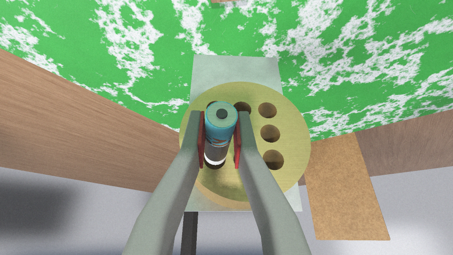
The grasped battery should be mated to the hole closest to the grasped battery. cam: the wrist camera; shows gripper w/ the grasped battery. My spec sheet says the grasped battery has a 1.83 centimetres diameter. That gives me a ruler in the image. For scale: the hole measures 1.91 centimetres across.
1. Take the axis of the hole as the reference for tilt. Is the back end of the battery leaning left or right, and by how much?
Right, 3°

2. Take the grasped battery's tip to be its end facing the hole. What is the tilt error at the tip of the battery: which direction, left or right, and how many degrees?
Left, 3°

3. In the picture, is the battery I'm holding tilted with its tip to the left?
Yes
